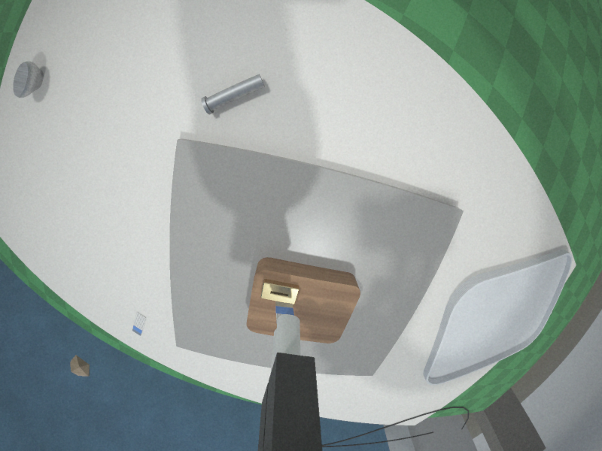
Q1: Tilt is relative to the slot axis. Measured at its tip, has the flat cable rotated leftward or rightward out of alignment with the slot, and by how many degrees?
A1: Leftward, 5.4°

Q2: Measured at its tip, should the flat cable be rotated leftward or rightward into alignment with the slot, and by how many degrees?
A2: Rightward, 5.4°

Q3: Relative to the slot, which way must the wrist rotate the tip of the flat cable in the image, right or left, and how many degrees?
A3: Right, 5.4 degrees

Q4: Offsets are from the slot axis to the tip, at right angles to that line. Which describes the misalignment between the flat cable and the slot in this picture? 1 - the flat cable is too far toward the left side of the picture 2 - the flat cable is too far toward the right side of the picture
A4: 2

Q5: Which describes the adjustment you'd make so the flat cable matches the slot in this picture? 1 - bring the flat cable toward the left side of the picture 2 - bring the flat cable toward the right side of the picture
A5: 1

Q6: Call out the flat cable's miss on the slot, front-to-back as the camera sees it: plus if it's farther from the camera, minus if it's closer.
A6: +3.4 mm

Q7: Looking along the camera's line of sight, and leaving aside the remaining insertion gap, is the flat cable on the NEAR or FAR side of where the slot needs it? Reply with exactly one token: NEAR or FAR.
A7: FAR

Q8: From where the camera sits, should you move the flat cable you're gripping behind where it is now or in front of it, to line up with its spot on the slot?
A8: In front
